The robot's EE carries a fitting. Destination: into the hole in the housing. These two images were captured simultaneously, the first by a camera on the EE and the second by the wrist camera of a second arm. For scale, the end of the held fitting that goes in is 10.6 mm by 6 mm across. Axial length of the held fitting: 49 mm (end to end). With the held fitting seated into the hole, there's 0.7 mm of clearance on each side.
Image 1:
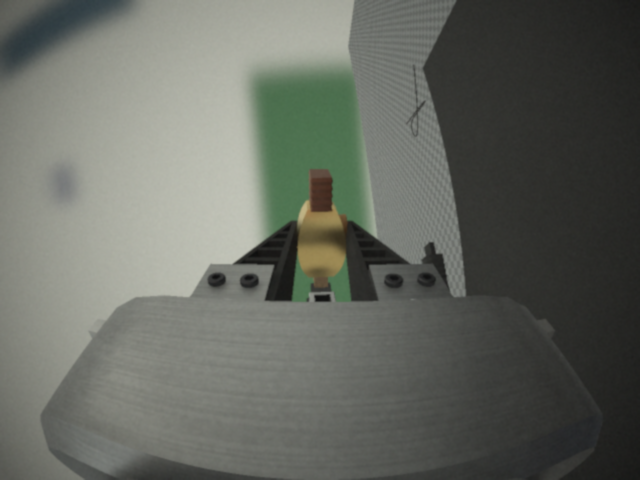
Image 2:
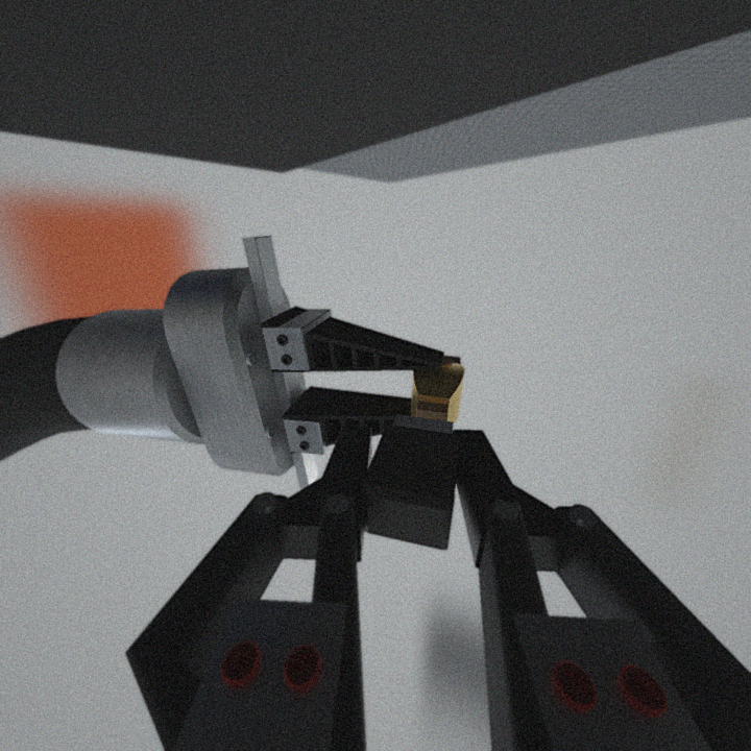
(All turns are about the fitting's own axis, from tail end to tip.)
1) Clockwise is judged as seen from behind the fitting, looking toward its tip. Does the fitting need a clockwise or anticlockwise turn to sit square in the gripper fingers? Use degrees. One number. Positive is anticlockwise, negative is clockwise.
-5
